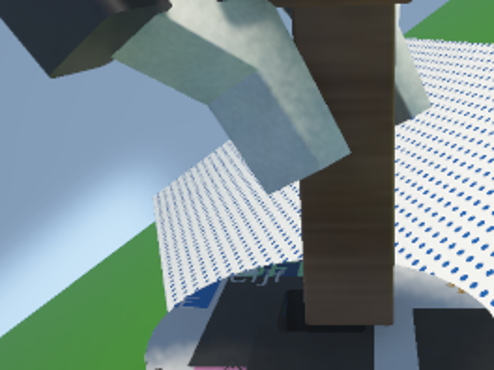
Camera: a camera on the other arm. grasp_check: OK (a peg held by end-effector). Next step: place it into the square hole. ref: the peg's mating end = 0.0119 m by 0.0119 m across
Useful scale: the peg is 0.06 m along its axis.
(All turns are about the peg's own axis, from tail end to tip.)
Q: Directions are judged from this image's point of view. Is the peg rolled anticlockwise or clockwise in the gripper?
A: Anticlockwise
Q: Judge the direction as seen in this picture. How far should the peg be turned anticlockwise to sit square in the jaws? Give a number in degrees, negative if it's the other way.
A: -30
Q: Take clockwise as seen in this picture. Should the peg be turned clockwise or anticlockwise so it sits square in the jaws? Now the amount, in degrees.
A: 30° clockwise
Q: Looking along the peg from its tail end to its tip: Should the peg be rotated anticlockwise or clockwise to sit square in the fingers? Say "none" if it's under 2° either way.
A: Clockwise
